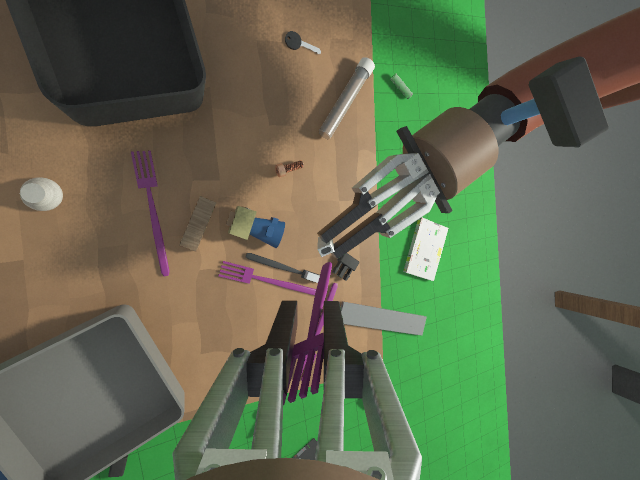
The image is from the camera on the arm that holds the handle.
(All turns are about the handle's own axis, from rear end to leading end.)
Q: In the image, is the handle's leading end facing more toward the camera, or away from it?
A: Away

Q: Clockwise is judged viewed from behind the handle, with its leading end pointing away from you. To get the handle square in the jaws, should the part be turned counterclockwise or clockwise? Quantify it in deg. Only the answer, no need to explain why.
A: 31° clockwise

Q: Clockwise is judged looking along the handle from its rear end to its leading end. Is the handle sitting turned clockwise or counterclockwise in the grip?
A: Counterclockwise

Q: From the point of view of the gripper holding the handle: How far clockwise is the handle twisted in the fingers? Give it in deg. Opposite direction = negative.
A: -31
